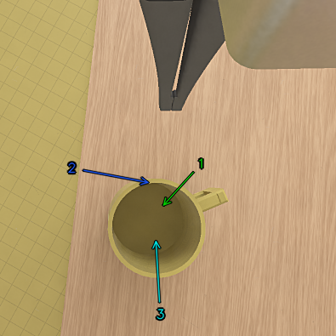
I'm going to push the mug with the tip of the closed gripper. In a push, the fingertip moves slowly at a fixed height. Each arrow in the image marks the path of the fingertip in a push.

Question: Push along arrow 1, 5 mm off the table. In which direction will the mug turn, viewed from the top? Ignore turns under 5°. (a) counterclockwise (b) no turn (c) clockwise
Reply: b
